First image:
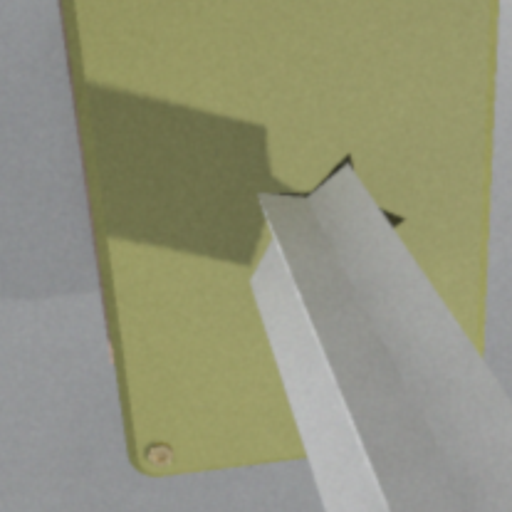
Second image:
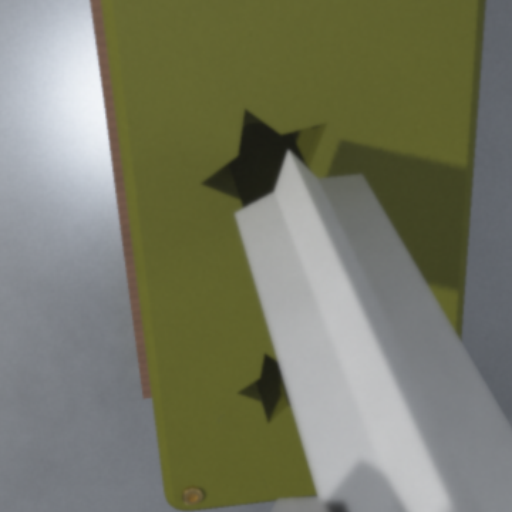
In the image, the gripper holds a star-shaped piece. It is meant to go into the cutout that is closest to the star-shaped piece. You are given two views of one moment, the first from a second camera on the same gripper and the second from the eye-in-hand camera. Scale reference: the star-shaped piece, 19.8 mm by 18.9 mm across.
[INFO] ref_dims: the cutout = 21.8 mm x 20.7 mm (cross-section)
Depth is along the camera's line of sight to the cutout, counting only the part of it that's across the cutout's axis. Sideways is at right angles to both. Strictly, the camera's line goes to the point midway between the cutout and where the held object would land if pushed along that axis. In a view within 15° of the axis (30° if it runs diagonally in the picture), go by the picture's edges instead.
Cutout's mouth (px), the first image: (326, 230)
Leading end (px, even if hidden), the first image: (314, 235)
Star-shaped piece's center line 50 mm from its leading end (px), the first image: (391, 389)
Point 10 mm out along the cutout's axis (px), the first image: (338, 255)
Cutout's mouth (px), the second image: (270, 173)
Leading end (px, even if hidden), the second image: (300, 210)
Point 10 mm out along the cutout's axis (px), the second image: (279, 194)
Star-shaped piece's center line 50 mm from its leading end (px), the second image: (369, 372)
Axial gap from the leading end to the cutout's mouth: 9.6 mm
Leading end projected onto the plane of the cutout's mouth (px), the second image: (290, 189)
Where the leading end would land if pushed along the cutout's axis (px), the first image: (303, 212)
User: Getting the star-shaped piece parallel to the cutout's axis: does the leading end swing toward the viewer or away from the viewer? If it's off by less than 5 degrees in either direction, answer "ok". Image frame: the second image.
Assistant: ok
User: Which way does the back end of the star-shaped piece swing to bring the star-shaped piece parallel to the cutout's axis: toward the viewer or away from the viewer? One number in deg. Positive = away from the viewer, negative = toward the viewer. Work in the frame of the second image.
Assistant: -1
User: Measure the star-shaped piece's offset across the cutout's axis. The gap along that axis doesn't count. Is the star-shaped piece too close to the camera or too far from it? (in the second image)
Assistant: Too far
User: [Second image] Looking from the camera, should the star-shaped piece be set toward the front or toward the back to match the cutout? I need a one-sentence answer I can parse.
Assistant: It should be set toward the front.
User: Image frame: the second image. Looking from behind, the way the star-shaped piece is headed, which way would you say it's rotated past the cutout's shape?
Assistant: Clockwise.
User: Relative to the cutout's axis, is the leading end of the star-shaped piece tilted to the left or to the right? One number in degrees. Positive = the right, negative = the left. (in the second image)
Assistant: +1
